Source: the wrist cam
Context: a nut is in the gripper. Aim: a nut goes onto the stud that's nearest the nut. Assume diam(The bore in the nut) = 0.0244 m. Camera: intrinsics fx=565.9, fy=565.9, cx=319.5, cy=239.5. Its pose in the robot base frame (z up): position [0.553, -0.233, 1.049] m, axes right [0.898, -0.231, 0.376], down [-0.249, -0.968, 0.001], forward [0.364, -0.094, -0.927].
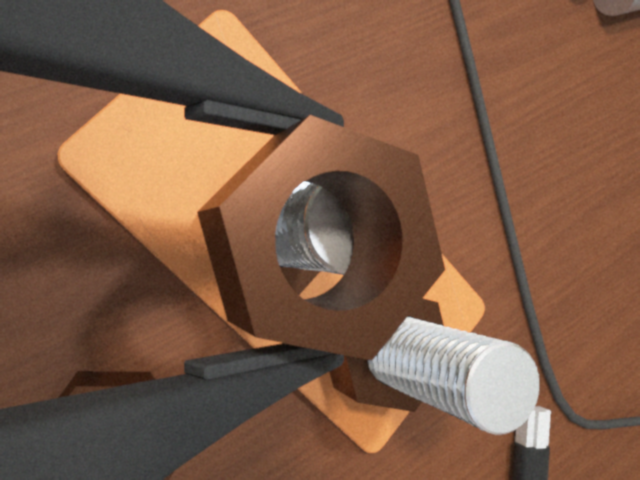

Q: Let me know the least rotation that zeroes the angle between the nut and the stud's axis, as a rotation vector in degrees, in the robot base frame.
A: [0, 0, 0]

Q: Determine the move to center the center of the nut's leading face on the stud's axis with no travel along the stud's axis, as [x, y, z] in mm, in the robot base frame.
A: [14.6, 0.2, 0.0]

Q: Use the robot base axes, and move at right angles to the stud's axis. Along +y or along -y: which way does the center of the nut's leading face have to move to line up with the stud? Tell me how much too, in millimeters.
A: +y, 0.2 mm

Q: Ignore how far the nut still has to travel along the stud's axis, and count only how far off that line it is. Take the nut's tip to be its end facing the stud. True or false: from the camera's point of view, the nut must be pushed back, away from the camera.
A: True

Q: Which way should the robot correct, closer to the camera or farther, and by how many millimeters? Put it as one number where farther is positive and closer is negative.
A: +14.2 mm

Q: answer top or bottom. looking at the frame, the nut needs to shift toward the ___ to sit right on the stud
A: top

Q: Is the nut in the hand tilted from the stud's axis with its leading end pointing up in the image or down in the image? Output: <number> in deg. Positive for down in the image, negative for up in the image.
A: 0
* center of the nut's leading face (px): x=300, y=240
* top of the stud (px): x=353, y=223
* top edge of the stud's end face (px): x=352, y=174
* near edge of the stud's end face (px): x=308, y=224
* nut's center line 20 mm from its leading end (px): x=341, y=240
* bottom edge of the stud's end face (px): x=355, y=271
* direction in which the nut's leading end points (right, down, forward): [-0.38, 0.00, 0.92]
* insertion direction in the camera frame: [-0.38, 0.00, 0.93]
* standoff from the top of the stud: 4.0 mm
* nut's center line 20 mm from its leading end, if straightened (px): x=340, y=240
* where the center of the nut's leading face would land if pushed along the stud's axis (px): x=294, y=240
